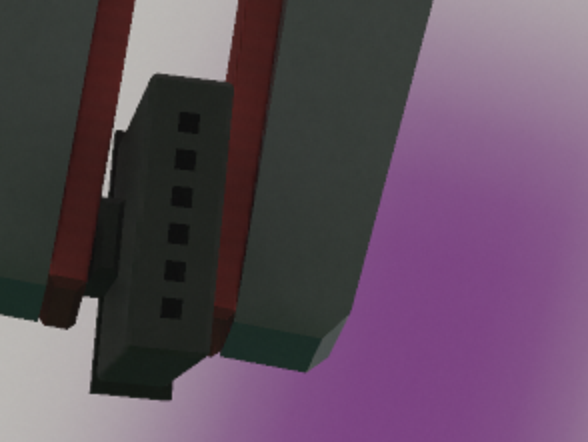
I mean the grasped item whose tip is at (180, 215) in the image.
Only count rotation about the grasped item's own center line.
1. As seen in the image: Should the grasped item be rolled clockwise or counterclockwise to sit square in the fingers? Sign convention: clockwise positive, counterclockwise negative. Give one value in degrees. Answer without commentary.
+5
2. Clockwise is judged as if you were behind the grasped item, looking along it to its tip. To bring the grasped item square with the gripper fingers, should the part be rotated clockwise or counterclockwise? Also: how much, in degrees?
counterclockwise, 5°
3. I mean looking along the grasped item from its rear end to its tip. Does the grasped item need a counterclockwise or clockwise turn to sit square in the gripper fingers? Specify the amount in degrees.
counterclockwise, 5°
